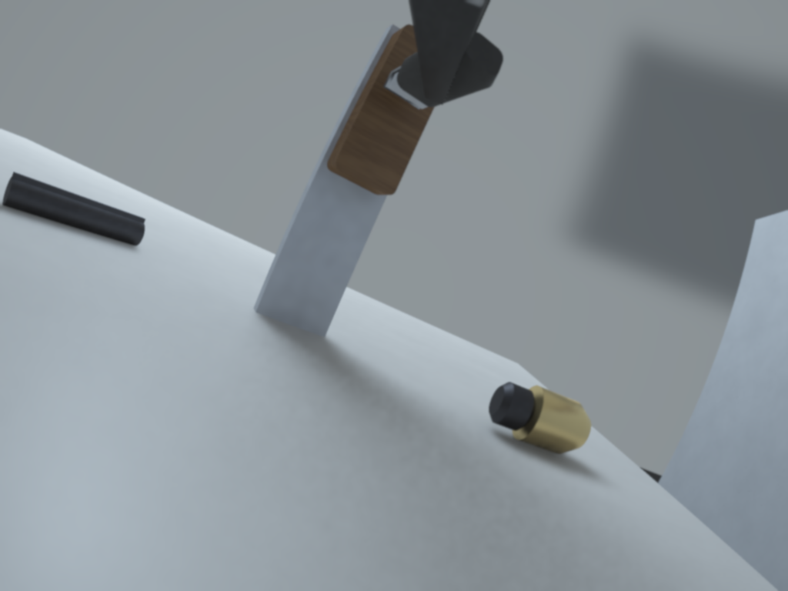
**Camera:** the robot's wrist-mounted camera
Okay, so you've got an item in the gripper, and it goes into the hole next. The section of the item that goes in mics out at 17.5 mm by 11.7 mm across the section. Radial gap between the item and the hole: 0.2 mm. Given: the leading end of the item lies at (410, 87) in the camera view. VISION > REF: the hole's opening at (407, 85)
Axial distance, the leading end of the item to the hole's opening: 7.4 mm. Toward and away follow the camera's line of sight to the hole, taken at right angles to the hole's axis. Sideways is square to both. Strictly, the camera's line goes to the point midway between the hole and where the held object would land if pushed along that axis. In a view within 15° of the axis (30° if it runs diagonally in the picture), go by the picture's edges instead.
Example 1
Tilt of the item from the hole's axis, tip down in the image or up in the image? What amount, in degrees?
down, 1°
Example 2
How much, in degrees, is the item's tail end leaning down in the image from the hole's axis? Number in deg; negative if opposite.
-1
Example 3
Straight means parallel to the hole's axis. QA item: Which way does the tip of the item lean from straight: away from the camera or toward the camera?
The tip leans 5° toward the camera.
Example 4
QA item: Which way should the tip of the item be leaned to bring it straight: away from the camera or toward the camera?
The tip should be leaned 5° away from the camera.
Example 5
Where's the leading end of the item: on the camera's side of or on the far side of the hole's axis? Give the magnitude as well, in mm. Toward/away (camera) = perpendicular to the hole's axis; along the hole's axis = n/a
camera's side, 4 mm
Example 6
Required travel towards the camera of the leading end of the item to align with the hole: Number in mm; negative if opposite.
-4
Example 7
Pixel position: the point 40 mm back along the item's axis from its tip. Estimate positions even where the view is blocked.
(470, 59)
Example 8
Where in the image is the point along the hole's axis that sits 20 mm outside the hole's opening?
(430, 75)
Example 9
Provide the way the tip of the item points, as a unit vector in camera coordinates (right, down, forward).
[-0.48, -0.14, 0.87]
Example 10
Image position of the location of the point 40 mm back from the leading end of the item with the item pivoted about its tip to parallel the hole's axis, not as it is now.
(463, 65)
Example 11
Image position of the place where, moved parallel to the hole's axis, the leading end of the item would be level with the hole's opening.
(402, 90)
